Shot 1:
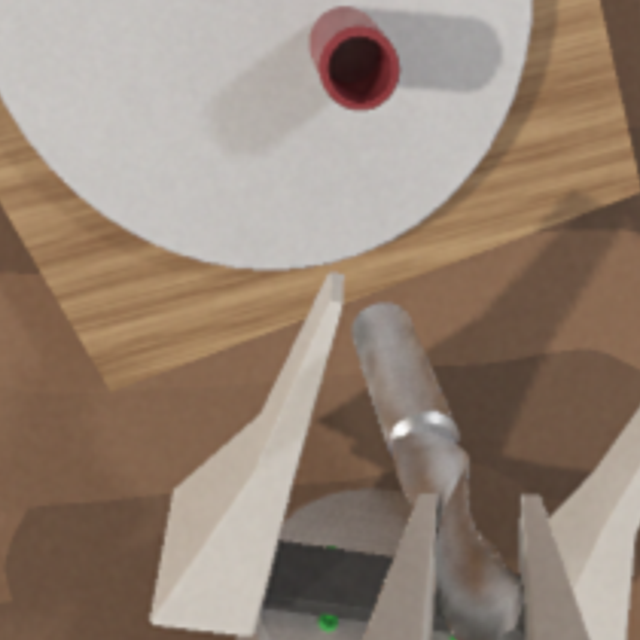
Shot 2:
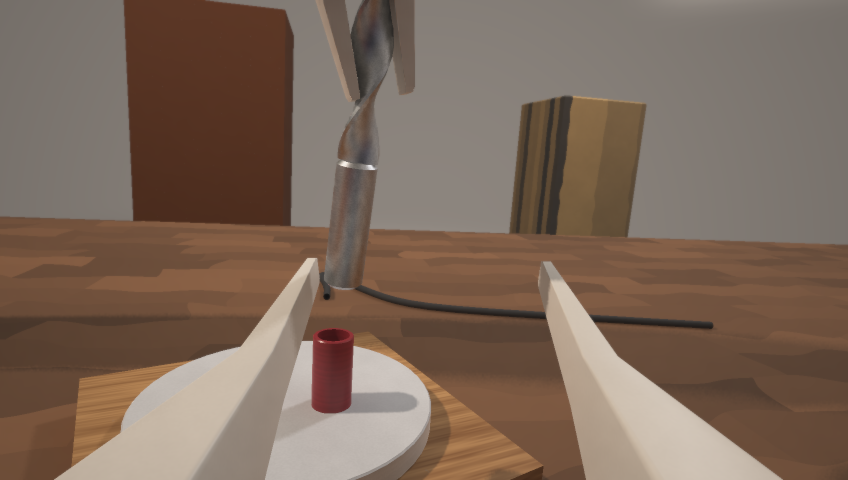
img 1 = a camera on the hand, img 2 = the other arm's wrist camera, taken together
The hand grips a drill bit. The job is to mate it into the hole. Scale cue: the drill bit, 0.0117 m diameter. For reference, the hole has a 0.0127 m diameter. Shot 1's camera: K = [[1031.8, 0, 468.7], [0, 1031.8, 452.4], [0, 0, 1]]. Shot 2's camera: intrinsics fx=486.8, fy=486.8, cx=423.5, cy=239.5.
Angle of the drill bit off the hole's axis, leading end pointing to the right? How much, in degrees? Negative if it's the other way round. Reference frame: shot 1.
-1

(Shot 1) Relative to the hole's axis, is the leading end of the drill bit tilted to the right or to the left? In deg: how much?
1° left

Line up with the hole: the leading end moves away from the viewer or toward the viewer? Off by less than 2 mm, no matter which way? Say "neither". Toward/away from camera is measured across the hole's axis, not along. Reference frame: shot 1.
Toward

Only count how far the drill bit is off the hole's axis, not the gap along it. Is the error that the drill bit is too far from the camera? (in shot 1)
Yes

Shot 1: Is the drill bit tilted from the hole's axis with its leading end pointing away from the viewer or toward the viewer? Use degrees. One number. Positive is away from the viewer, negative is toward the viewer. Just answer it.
-9

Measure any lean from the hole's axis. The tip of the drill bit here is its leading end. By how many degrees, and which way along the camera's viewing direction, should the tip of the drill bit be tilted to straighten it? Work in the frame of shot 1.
9° away from the camera
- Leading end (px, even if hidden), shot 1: (380, 327)
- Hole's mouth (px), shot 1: (360, 70)
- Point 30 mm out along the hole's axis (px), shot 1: (379, 102)
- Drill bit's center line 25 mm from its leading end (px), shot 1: (408, 401)
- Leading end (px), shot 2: (342, 283)
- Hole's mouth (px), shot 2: (333, 335)
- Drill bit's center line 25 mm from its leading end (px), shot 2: (352, 204)
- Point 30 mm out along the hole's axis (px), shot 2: (336, 261)
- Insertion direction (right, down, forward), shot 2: [-0.07, 0.98, 0.18]
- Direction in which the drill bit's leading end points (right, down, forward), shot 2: [-0.16, 0.94, 0.29]
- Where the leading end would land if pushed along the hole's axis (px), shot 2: (339, 383)
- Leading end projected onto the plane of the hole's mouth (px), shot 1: (361, 267)

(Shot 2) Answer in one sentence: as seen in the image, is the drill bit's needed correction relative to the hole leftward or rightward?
Its needed correction is leftward.

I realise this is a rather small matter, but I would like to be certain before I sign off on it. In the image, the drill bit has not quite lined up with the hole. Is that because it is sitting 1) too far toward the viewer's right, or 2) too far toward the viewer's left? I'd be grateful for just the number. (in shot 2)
1
